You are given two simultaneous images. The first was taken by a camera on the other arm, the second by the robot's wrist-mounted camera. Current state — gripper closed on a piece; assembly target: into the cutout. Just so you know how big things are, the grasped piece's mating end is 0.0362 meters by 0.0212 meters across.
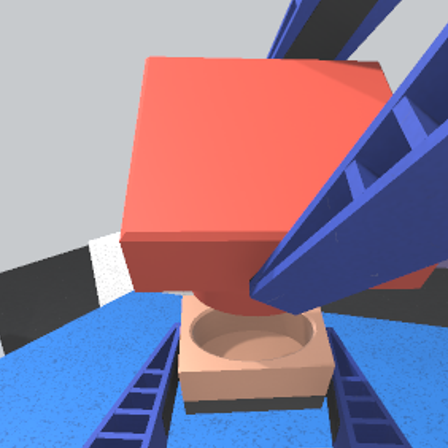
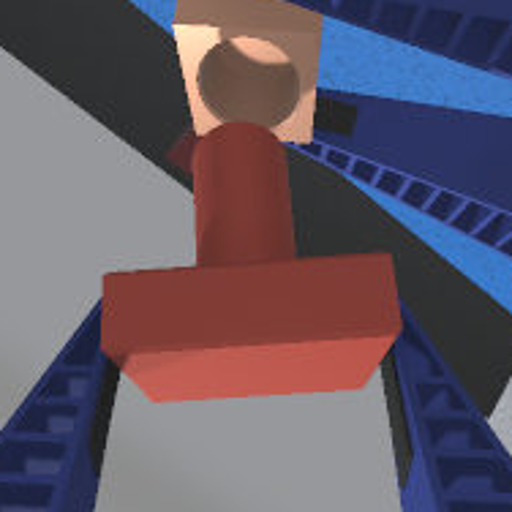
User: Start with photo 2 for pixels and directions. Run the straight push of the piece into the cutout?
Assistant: No. Swing the piece's rear end 11 deg left and 3 deg farther from the camera, pivoting on its leading end. Then slide it straight in.

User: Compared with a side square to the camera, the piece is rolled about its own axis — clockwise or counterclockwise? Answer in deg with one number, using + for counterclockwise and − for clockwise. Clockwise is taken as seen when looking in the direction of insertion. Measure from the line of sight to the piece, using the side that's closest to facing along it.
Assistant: +1

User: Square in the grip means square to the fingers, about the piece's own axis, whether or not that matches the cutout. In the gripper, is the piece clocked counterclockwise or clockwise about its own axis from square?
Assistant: Counterclockwise

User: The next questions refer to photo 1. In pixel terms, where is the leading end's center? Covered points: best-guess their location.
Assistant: [255, 283]

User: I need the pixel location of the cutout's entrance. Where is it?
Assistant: [253, 328]

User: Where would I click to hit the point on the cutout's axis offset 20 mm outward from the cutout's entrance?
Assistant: [255, 282]

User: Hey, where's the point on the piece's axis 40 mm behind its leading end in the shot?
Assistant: [271, 167]

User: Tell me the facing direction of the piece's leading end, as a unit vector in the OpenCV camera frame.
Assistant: [-0.04, 0.53, 0.85]

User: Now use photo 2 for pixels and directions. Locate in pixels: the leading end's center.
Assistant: [239, 164]

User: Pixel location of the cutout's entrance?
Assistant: [250, 91]

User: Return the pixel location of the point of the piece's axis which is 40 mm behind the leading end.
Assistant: [251, 335]

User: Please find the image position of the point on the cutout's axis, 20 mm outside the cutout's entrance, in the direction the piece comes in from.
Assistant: [239, 166]

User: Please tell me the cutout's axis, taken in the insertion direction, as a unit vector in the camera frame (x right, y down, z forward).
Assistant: [0.13, -0.93, 0.33]

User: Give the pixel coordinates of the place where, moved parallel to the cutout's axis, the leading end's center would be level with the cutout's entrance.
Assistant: [249, 91]

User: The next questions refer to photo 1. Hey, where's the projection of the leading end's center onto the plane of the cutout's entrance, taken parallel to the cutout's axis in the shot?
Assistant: [252, 328]
